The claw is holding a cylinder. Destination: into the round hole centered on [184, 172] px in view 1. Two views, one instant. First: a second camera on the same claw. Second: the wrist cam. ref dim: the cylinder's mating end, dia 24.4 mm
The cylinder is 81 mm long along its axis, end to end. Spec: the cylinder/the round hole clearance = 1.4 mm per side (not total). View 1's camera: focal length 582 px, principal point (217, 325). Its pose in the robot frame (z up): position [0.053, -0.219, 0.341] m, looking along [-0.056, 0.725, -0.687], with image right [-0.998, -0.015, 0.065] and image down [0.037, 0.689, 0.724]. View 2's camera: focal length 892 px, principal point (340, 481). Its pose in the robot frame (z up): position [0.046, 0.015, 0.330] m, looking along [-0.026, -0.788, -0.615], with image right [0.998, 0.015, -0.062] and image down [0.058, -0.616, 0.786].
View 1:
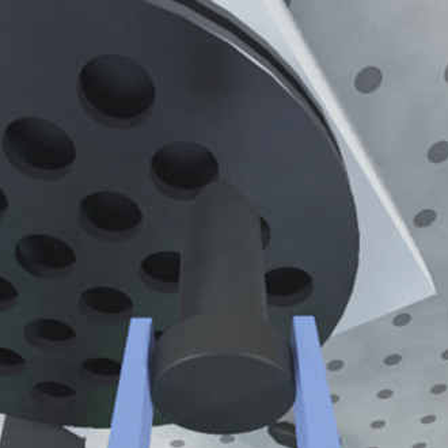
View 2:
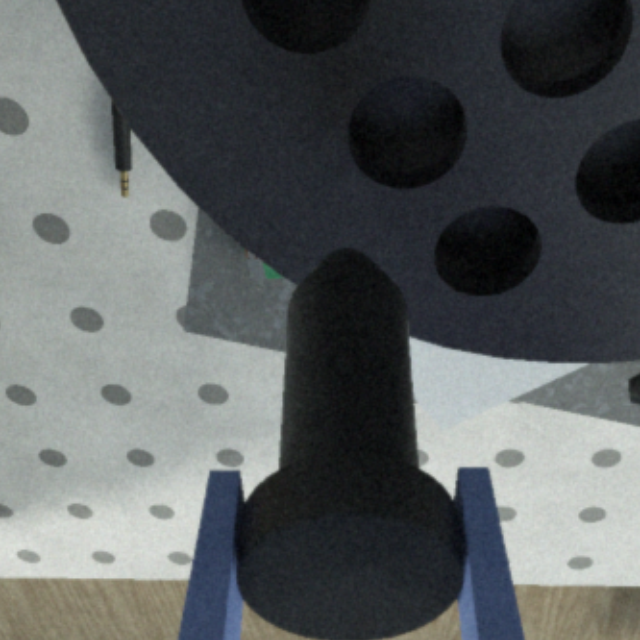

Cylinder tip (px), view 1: (221, 194)
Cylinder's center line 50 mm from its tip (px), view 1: (222, 304)
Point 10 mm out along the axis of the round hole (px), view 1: (183, 187)
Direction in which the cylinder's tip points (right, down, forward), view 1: [0.00, -0.76, 0.66]
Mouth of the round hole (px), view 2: (407, 135)
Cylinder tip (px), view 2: (346, 270)
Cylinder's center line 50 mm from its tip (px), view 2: (348, 440)
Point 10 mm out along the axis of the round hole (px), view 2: (409, 158)
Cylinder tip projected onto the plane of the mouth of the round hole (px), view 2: (346, 188)
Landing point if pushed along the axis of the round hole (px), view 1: (220, 141)
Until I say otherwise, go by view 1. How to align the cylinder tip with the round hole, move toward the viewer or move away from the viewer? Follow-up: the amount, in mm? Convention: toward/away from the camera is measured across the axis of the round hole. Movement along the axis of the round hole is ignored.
Away, 14 mm
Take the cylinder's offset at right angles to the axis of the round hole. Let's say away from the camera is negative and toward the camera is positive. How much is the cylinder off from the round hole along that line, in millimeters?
+14 mm
